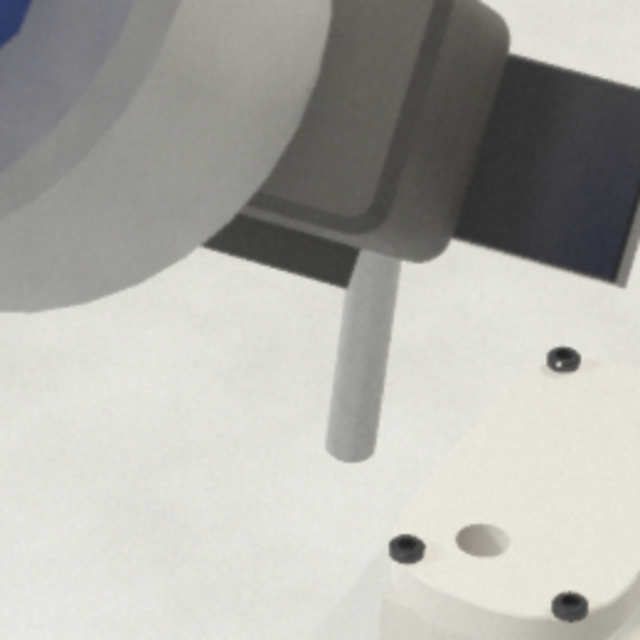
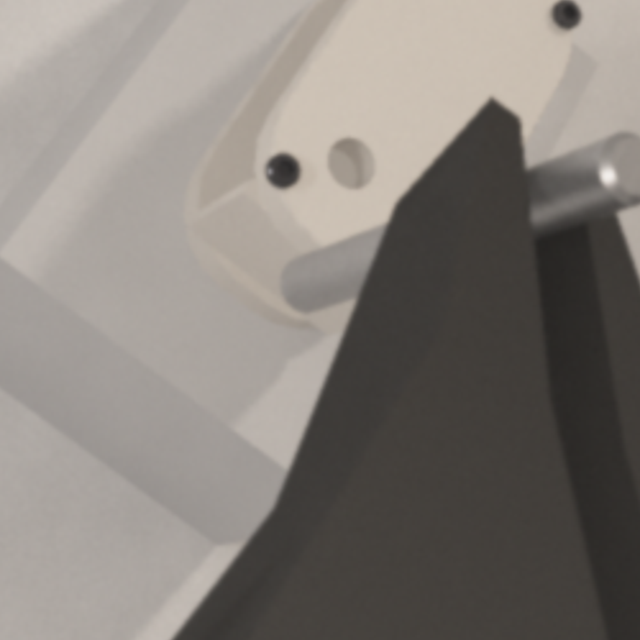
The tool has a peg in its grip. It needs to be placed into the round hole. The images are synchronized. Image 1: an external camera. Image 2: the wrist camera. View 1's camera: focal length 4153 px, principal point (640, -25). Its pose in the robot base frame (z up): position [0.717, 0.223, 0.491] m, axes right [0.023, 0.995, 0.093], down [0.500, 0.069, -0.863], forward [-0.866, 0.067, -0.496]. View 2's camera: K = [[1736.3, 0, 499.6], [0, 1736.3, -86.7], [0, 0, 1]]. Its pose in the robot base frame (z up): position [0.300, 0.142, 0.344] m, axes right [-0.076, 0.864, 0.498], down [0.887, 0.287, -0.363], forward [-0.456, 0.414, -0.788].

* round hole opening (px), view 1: (482, 540)
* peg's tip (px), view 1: (349, 451)
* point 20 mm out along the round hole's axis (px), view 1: (492, 434)
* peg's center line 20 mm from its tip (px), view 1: (365, 337)
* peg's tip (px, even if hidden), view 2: (302, 285)
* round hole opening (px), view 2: (351, 163)
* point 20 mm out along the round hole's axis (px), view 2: (409, 130)
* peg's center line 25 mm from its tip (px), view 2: (399, 250)
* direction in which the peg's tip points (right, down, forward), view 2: [-0.54, 0.33, 0.78]
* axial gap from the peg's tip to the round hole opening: 39 mm
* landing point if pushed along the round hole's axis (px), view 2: (193, 337)
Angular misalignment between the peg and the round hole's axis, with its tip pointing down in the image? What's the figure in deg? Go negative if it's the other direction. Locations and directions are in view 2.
-3
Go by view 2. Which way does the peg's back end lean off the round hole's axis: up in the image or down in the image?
down
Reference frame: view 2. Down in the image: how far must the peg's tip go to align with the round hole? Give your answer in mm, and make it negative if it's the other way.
-12
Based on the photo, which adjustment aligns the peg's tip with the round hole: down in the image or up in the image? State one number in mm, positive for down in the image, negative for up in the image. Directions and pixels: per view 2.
-12
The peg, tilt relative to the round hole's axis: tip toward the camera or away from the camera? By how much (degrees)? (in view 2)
1 degree toward
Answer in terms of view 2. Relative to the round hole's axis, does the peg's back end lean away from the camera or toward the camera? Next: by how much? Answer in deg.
1 degree away
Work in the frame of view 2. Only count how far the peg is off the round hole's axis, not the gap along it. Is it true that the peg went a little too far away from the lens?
No
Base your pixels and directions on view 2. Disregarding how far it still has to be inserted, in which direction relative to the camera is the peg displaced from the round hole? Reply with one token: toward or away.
toward
